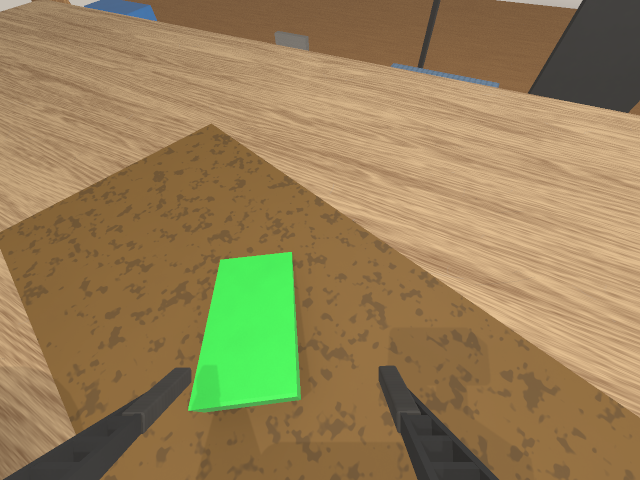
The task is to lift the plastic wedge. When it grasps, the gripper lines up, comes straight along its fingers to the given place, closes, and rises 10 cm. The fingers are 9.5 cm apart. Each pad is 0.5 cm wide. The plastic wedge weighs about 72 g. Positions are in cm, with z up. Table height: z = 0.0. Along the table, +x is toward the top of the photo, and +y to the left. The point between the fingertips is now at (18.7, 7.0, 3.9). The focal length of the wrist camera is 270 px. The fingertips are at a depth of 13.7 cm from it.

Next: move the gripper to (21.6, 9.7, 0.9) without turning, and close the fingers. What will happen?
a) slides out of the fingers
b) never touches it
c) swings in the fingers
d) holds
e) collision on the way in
d

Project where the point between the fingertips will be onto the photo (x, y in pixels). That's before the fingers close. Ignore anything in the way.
(252, 333)

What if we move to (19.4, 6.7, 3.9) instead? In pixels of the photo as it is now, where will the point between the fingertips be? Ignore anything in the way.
(289, 359)

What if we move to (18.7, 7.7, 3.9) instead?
(270, 374)

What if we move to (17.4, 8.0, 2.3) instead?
(267, 407)

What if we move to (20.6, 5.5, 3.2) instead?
(313, 339)

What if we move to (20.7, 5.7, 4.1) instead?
(309, 333)
